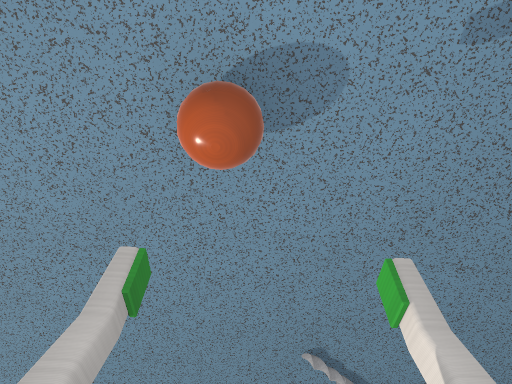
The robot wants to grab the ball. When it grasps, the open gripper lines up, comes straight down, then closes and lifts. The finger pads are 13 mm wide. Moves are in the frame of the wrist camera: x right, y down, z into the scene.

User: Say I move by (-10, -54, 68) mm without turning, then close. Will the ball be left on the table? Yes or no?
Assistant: No

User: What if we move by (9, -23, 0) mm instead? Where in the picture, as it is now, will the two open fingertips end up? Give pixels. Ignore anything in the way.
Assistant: (174, 195) and (404, 205)

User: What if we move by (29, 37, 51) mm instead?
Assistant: (237, 313) and (399, 320)

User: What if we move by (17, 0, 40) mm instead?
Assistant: (211, 243) and (384, 250)

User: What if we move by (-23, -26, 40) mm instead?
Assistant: (126, 187) and (300, 195)
